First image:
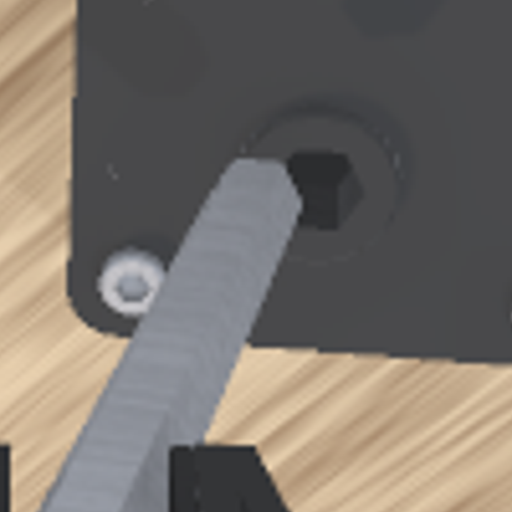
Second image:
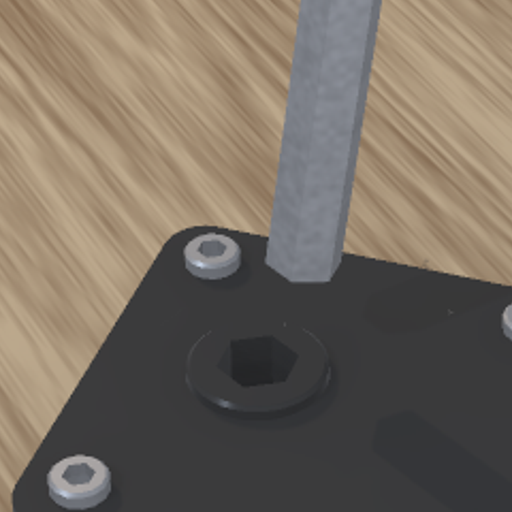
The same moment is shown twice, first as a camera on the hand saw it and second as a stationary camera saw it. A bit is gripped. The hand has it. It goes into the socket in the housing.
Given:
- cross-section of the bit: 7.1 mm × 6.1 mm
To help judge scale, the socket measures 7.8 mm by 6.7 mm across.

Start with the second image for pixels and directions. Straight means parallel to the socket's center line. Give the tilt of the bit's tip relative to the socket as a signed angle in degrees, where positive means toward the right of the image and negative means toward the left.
-8°
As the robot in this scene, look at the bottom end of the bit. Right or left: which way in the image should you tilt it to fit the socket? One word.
right
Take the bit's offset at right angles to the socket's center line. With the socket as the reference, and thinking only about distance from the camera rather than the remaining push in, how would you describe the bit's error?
Further from the camera than the target
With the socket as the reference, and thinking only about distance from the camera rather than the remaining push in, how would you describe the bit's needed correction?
Closer to the camera
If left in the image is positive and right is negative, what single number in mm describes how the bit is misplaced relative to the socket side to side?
-4.3 mm
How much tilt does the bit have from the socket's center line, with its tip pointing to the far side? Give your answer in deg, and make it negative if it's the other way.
-5
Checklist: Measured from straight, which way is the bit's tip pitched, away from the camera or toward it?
The tip is pitched 5° toward the camera.
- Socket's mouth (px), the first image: (316, 190)
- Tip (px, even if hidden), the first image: (257, 197)
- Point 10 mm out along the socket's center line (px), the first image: (316, 245)
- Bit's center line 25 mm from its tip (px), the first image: (198, 318)
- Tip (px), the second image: (302, 266)
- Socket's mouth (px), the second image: (257, 361)
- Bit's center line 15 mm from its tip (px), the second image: (323, 123)
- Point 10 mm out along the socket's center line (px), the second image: (255, 276)
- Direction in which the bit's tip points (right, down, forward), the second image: [-0.15, 0.80, 0.59]
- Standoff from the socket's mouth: 8.3 mm
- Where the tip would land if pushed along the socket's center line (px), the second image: (303, 336)
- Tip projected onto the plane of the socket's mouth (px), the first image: (260, 153)
